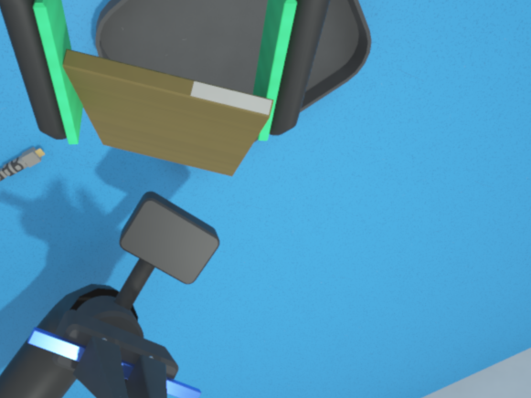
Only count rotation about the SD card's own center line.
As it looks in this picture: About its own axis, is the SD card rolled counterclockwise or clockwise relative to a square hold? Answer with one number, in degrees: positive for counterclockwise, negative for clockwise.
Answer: -15
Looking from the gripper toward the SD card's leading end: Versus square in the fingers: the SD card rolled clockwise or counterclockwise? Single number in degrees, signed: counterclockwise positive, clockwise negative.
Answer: -15
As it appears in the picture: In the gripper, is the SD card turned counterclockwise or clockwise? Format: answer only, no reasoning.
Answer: Clockwise
